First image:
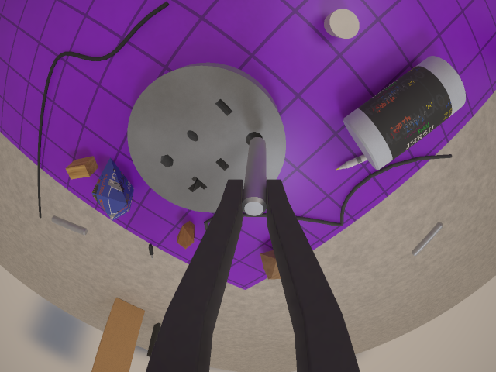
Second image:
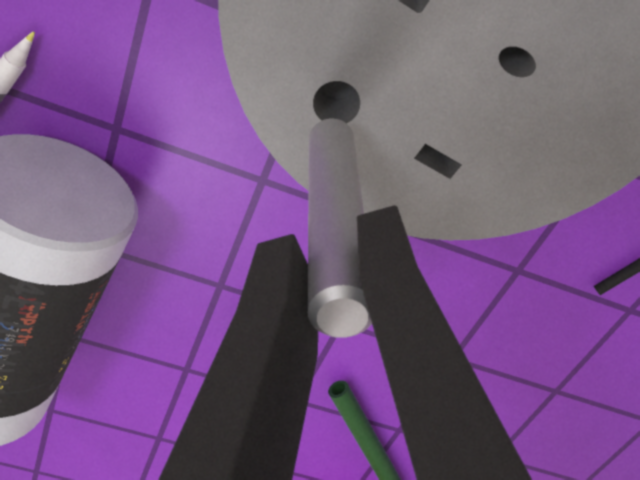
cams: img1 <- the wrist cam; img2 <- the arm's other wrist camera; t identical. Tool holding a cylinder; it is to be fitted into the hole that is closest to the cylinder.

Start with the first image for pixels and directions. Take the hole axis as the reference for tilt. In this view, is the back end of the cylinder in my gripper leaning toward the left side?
Yes
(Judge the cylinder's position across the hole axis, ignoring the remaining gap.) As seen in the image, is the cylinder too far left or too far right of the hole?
Too far right
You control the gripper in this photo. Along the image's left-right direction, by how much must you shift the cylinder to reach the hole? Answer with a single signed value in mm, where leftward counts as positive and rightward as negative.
+2.8 mm
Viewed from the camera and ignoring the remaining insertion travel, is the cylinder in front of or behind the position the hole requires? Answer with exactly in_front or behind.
in_front
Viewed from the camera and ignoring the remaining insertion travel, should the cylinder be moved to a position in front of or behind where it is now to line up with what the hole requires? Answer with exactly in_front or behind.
behind
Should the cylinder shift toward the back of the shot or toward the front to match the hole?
Toward the back
